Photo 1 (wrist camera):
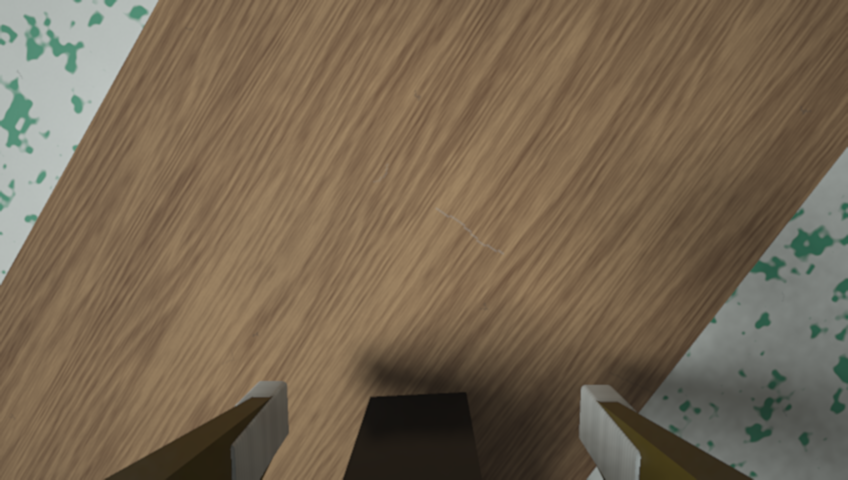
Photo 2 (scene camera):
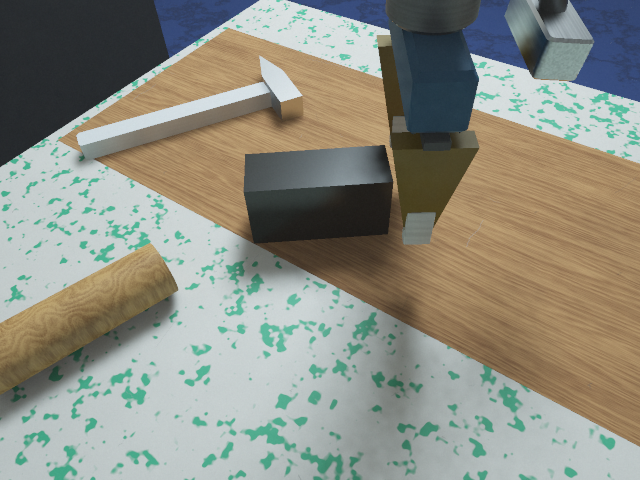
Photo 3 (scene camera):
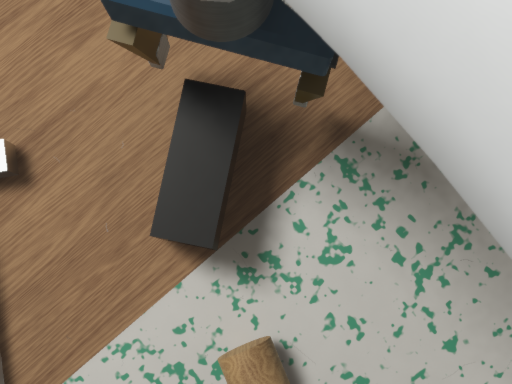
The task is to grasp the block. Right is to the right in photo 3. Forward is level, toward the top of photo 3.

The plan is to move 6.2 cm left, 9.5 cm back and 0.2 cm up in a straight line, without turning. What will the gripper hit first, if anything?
The block
